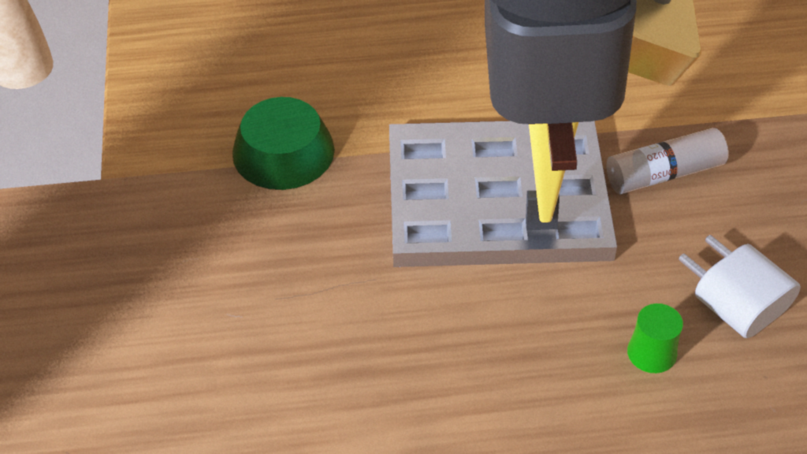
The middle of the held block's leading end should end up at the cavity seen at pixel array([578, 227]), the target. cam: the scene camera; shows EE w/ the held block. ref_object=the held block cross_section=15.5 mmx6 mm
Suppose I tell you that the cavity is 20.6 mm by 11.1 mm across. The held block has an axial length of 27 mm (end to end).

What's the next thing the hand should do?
Tilt the held block's top 2° right and 4° away from the camera, pivoting on its leading end. Move the held block 18 mm right and 5 mm away from the camera. Then push it straight in.
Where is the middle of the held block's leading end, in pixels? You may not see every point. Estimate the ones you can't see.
x=541, y=226
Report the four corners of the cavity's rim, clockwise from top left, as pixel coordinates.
x=556, y=219, x=597, y=218, x=600, y=235, x=559, y=236
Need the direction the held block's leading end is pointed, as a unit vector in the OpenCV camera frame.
[0.06, 0.59, 0.81]
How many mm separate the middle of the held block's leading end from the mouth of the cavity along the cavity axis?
3 mm
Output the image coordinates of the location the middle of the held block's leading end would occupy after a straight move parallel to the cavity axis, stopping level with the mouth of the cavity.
x=540, y=230
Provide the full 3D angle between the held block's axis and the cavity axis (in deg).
5°
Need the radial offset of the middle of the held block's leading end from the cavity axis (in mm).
19 mm
